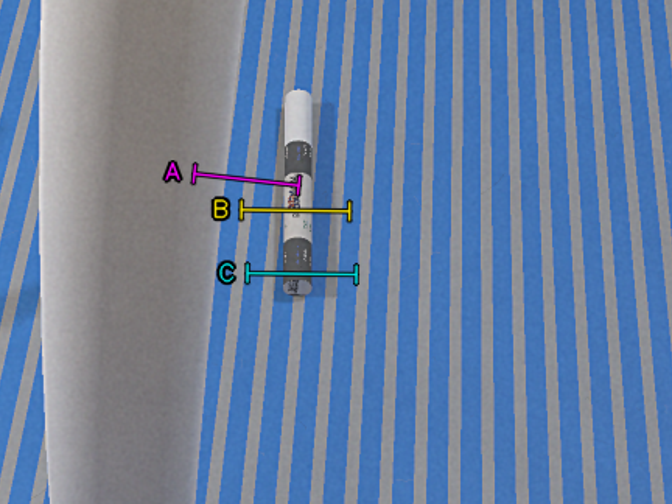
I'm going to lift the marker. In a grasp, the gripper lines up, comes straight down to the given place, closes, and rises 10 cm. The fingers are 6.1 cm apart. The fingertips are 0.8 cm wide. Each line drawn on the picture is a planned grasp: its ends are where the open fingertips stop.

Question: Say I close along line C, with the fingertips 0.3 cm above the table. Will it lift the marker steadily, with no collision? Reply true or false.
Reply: true
